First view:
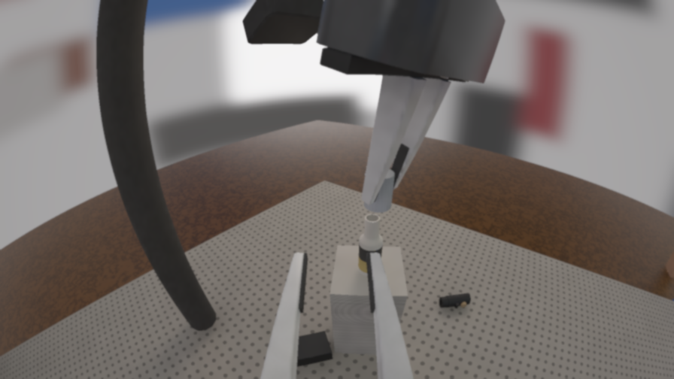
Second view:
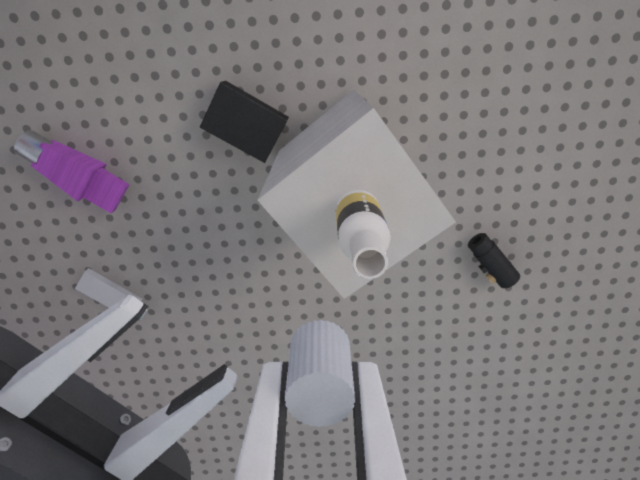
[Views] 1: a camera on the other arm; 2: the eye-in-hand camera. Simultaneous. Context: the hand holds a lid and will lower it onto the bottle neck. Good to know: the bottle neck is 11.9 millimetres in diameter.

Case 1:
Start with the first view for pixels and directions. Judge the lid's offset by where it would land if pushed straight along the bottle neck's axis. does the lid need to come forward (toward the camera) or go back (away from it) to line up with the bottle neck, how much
back, 23 mm
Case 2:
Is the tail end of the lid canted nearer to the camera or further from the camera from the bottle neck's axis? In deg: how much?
0.9° nearer
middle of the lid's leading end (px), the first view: (377, 205)
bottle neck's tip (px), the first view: (372, 217)
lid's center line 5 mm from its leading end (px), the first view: (378, 198)
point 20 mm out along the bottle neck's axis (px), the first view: (373, 194)
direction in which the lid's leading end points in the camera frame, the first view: [0.01, 0.89, 0.47]
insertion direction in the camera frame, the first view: [0.03, 0.89, 0.45]
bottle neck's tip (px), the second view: (370, 263)
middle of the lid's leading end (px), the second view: (319, 345)
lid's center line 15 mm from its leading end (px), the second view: (319, 379)
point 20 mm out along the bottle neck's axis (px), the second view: (377, 292)
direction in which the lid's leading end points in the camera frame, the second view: [0.00, -0.40, 0.92]
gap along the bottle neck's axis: 25 mm
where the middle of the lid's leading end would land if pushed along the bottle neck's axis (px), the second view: (319, 303)
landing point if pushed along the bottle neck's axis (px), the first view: (375, 235)
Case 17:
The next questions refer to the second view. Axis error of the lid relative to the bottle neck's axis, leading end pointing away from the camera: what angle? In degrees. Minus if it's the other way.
-1.5
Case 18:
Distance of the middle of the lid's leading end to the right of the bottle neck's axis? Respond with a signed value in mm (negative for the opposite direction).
-18
